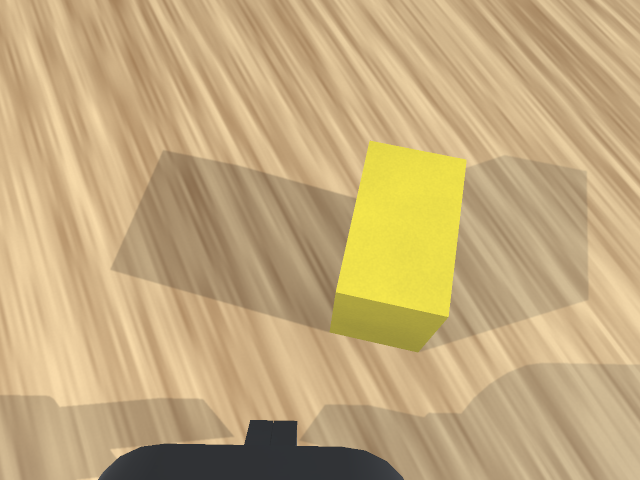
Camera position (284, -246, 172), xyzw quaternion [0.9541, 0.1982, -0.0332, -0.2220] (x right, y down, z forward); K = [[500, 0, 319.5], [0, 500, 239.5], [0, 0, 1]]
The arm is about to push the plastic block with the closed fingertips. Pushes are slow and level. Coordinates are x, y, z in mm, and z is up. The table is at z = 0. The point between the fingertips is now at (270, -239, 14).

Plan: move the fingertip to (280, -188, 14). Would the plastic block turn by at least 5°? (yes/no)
no
